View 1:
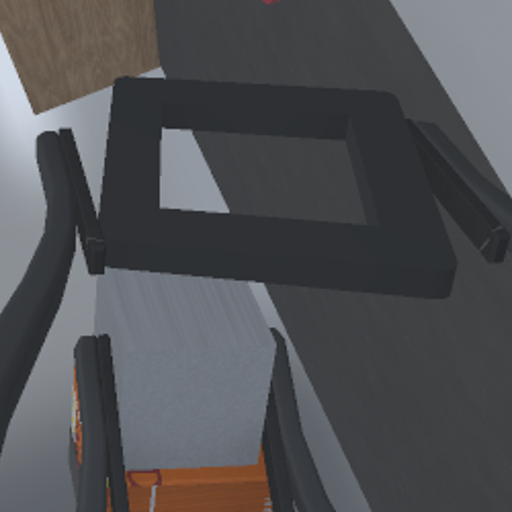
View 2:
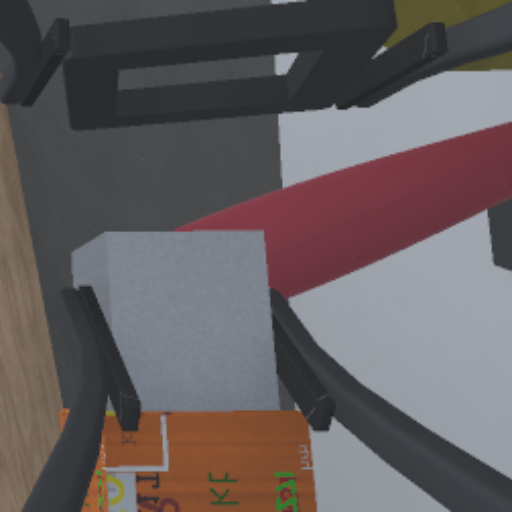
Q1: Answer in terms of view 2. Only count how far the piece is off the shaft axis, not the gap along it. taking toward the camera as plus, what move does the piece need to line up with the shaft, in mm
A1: -1.7 mm

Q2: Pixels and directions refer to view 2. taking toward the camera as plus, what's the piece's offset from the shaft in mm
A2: +1.7 mm

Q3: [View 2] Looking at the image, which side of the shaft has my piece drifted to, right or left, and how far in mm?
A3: Right, 10.2 mm
